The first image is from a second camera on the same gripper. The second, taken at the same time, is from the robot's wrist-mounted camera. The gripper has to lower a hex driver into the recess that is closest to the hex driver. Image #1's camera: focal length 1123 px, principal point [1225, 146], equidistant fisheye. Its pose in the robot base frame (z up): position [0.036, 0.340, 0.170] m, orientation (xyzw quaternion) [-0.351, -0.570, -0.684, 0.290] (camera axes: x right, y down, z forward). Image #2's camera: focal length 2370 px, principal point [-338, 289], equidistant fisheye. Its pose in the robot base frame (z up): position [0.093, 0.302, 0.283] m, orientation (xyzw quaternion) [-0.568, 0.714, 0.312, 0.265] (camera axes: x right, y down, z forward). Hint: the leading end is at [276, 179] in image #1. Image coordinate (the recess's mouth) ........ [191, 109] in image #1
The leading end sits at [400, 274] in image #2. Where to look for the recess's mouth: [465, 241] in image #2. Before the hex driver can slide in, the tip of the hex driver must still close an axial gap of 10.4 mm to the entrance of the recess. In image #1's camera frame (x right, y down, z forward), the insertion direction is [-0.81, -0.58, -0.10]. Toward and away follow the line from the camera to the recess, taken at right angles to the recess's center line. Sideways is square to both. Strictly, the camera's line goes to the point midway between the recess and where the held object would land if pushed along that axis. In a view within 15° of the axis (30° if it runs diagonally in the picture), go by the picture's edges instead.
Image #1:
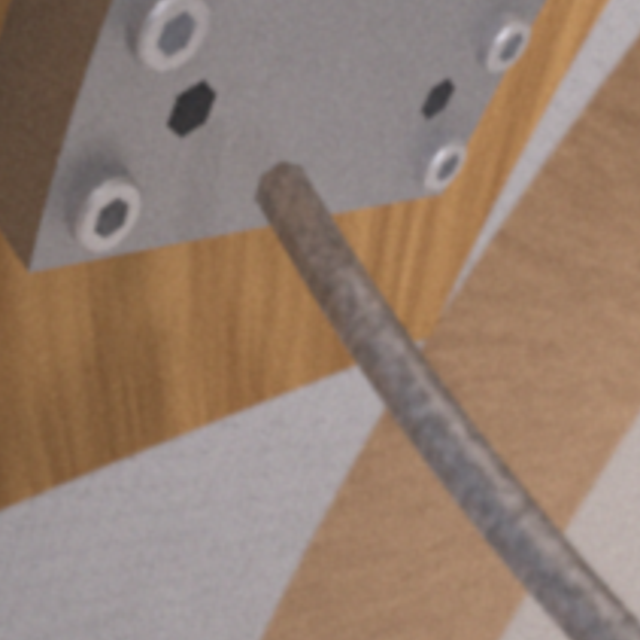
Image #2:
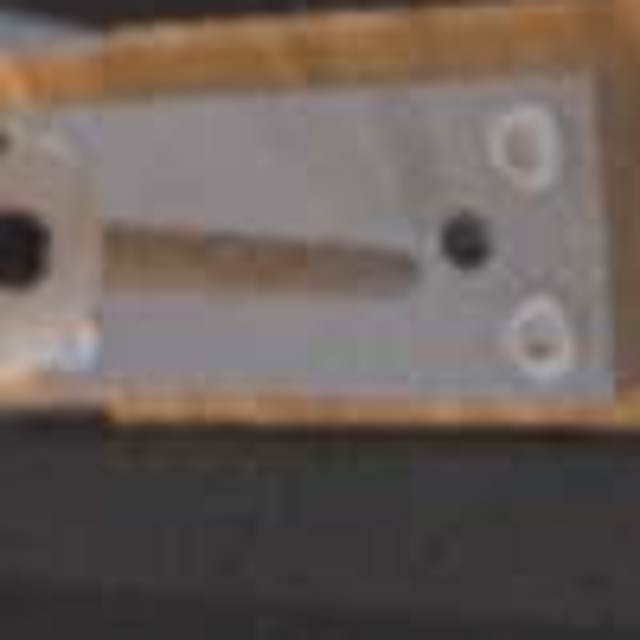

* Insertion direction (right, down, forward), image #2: [0.73, -0.14, 0.67]

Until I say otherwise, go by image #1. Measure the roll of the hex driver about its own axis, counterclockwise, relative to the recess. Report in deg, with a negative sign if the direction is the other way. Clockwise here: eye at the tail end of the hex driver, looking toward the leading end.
20

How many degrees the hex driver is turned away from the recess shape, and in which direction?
20° counterclockwise

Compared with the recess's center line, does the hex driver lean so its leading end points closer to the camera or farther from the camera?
Farther

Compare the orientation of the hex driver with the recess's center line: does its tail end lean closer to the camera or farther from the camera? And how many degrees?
2° closer
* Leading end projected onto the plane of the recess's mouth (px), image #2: [462, 256]
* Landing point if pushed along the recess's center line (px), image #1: [200, 95]

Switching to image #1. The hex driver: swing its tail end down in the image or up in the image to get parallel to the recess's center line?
Up

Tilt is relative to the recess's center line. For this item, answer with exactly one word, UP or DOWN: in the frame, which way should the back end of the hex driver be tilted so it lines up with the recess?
UP
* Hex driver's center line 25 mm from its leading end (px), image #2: [262, 266]
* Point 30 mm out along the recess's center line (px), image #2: [268, 295]
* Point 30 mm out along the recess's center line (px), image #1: [446, 369]

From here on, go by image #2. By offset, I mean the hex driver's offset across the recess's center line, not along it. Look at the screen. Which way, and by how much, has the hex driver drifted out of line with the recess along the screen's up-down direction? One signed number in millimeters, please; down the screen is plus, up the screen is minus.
+1 mm
